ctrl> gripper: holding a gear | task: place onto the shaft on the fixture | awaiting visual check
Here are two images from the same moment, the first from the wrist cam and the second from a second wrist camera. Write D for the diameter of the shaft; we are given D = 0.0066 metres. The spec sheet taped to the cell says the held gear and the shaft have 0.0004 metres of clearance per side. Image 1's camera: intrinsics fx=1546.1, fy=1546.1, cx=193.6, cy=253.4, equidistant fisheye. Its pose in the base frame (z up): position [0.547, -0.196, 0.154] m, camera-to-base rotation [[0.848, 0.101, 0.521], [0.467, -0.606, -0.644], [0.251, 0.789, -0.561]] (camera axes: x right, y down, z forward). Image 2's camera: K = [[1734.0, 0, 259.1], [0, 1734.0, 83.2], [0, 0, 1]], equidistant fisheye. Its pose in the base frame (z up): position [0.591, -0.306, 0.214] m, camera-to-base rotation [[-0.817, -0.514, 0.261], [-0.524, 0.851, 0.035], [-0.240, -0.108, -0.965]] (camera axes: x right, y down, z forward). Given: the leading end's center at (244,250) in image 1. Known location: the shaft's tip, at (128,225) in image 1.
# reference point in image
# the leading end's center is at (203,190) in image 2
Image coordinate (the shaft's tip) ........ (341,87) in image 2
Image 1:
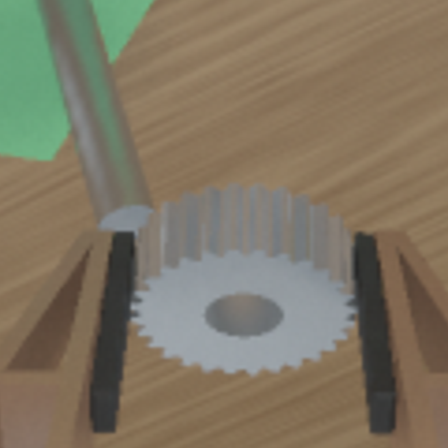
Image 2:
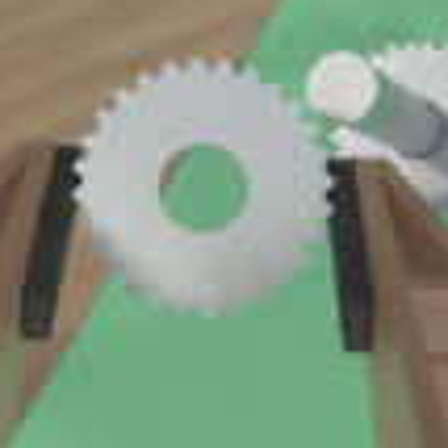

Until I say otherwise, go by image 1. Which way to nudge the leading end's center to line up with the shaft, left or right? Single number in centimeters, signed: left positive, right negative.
1.05
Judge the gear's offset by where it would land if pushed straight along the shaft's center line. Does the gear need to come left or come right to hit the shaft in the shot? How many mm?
Left, 10.5 mm
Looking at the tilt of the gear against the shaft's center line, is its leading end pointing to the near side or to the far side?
Far side
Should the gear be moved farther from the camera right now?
Yes
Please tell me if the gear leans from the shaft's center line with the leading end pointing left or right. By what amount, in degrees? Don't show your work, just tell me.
Right, 15.6°
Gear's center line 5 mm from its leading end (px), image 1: (243,293)
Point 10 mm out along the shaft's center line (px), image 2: (318,75)
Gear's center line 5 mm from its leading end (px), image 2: (203,189)
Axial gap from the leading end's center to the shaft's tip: 1.37 cm
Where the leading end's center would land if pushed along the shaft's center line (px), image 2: (242,197)
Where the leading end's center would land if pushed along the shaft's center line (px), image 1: (208,145)
